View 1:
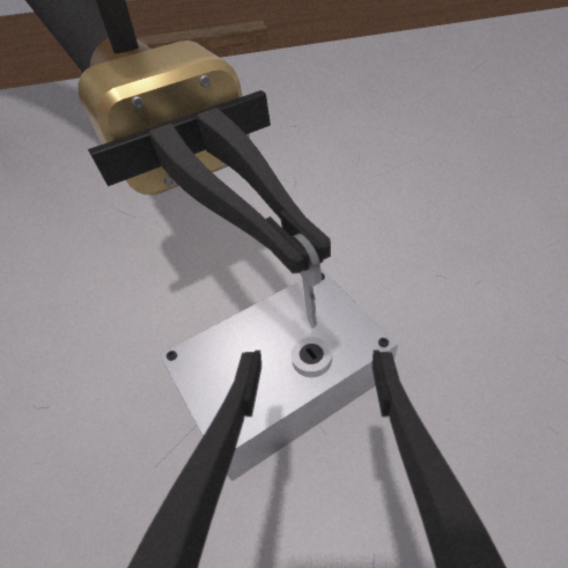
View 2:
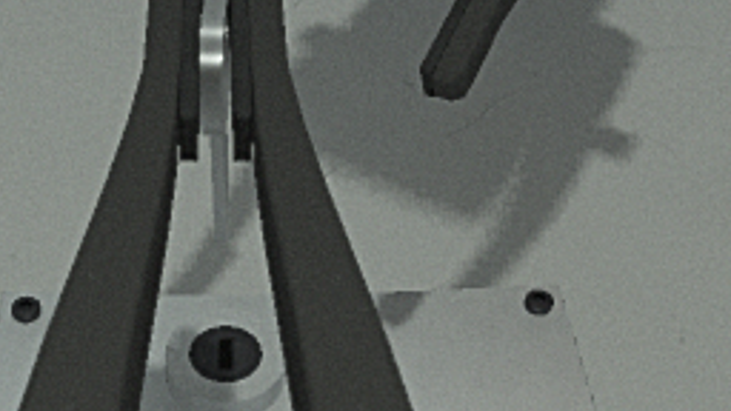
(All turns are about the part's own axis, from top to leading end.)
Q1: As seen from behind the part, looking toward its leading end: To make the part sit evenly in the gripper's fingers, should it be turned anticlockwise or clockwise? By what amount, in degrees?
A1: Anticlockwise, 4.7 degrees
